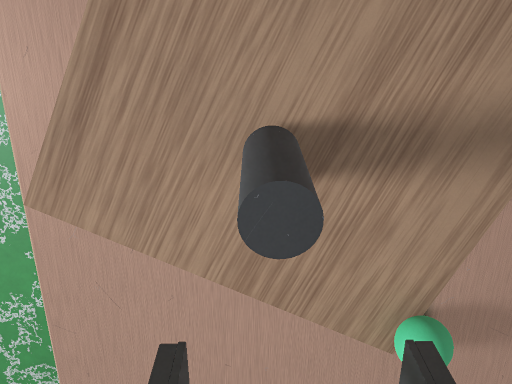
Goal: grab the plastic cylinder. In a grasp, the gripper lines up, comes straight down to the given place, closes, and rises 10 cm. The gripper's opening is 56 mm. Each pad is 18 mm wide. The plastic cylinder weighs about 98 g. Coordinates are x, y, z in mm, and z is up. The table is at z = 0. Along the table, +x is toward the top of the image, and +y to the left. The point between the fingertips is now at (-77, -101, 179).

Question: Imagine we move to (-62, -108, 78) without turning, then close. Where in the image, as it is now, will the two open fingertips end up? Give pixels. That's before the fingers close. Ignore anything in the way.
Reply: (232, 181) and (352, 180)

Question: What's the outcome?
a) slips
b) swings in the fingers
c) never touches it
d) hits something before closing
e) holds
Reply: e

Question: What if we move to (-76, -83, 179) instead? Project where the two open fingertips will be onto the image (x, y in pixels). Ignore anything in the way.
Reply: (122, 364) and (335, 362)

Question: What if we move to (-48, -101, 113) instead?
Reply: (208, 180) and (355, 179)
